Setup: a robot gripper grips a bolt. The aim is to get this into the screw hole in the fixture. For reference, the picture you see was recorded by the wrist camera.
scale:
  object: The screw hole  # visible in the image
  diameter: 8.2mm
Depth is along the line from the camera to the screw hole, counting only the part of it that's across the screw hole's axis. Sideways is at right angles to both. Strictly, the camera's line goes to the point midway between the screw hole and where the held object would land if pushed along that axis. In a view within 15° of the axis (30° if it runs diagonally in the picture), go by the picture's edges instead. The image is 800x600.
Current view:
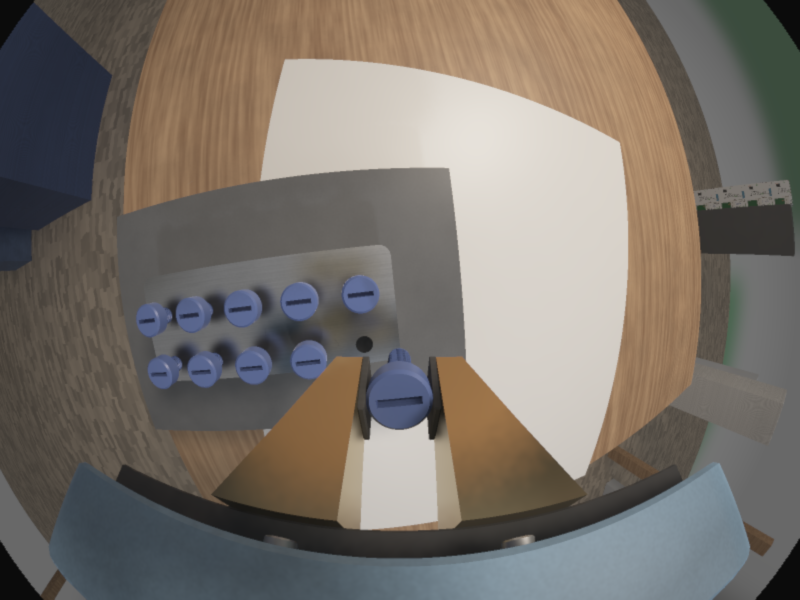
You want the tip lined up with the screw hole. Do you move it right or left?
Left
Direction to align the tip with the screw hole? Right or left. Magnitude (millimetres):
Left, 10 mm
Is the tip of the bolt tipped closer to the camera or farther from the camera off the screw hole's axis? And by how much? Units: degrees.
Farther, 8 degrees
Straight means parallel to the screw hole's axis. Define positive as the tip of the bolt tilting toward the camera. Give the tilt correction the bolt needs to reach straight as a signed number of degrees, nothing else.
8
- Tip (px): (399, 358)
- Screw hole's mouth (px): (364, 344)
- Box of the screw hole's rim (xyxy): [355, 335, 373, 352]
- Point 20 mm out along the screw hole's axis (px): (368, 357)
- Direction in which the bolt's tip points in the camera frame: [0.00, -0.03, 1.00]
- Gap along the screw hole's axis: 35 mm
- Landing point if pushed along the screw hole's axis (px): (384, 336)
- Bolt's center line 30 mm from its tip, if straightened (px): (422, 392)
